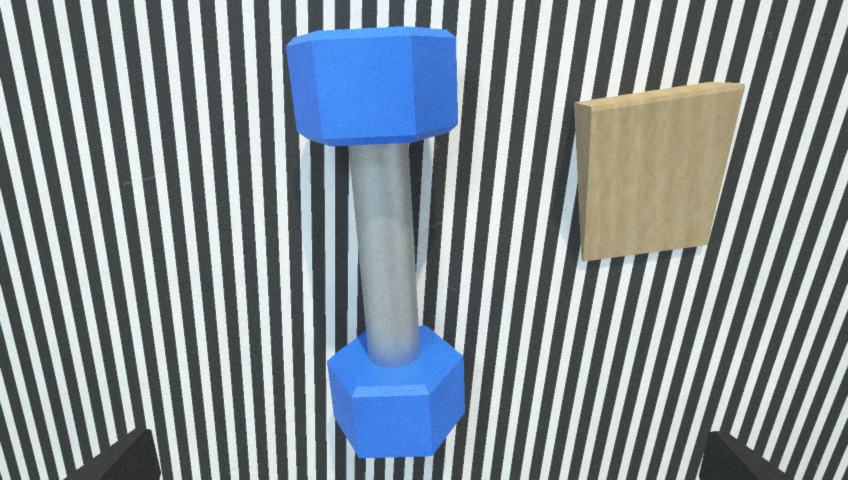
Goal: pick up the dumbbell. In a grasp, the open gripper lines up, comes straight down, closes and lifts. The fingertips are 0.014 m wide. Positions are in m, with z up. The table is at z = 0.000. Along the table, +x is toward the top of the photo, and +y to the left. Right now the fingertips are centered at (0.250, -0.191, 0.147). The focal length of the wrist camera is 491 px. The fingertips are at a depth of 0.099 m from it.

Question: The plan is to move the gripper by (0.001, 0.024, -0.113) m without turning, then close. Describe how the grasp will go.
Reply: It slips out of the fingers as they lift.

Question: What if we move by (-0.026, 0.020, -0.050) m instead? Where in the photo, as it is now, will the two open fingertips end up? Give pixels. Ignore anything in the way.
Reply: (191, 400) and (539, 401)

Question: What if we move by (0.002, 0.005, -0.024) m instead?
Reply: (183, 373) and (631, 375)

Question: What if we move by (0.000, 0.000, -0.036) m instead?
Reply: (225, 354) and (633, 355)
